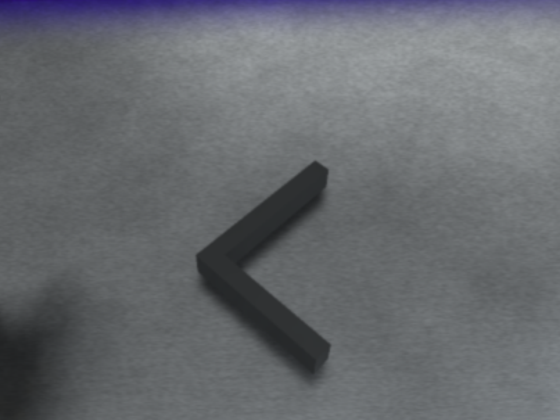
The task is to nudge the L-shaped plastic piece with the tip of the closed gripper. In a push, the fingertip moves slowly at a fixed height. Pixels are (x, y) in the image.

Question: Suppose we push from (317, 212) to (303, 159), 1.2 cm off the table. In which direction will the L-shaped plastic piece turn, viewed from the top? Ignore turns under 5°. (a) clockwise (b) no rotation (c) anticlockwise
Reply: c
